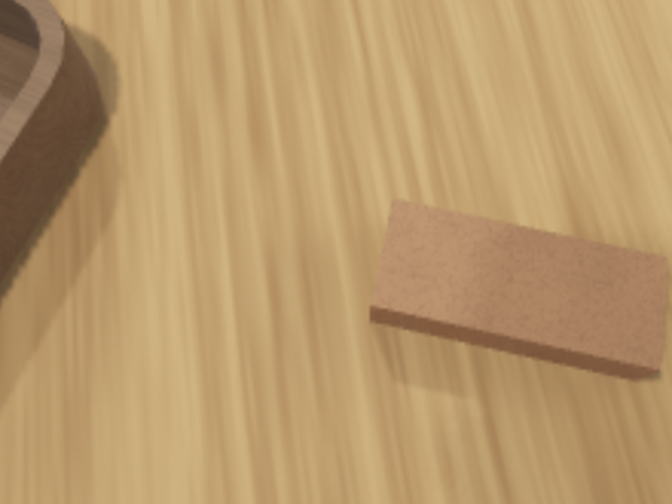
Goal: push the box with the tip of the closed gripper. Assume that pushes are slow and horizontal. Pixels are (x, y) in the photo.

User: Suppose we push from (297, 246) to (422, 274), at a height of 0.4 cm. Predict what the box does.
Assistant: It slides along with almost no turn.
